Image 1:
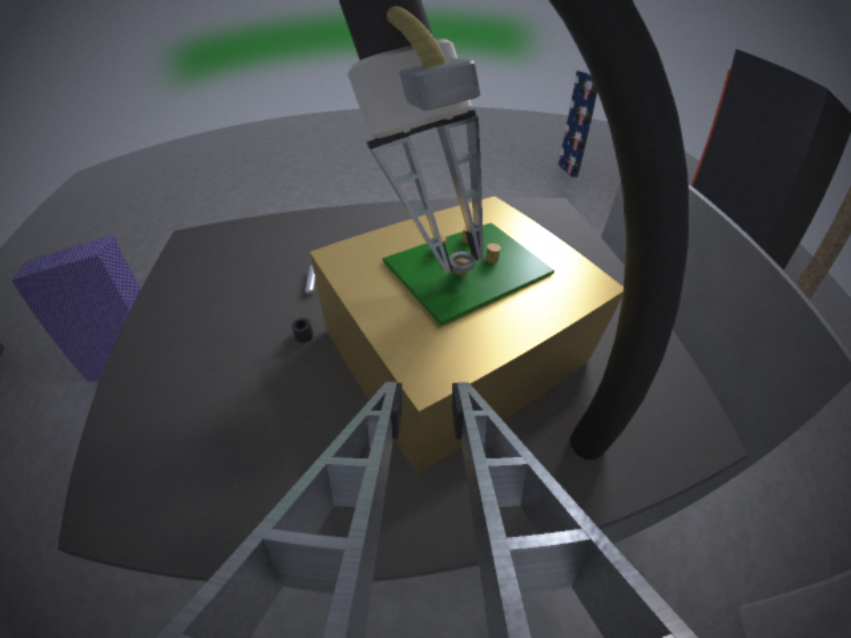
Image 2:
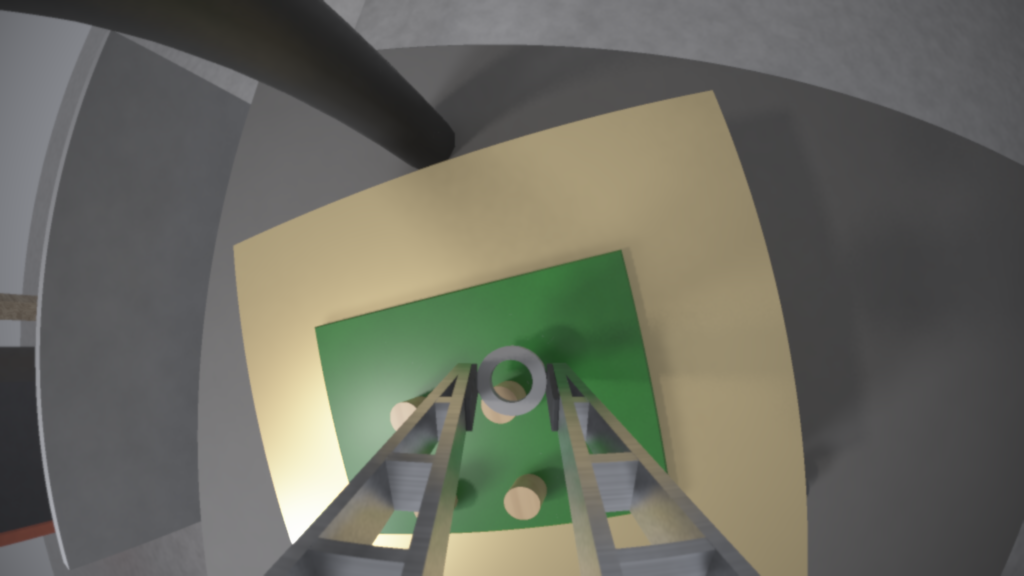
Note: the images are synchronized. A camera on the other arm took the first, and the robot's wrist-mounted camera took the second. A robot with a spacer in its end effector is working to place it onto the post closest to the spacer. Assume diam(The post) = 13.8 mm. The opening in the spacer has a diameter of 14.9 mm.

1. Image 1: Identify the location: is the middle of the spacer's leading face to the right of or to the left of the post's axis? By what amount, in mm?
0.2 mm left
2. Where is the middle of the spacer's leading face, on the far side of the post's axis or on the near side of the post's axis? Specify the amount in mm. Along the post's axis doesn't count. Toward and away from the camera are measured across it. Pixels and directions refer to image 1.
11.3 mm to the near side
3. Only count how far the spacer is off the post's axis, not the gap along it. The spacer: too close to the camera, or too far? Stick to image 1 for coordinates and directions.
Too close
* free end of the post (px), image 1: (462, 258)
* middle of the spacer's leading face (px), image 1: (461, 263)
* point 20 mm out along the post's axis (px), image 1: (464, 240)
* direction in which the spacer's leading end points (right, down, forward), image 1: [0.05, 0.66, 0.75]
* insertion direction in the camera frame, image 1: [-0.03, 0.69, 0.72]
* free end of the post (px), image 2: (499, 405)
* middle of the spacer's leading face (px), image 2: (512, 379)
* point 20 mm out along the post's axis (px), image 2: (482, 416)
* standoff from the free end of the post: 2.5 mm
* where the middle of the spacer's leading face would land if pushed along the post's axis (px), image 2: (514, 378)
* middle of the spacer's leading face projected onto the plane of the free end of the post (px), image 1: (461, 265)
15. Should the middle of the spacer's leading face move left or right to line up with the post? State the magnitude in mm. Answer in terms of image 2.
5.6 mm left
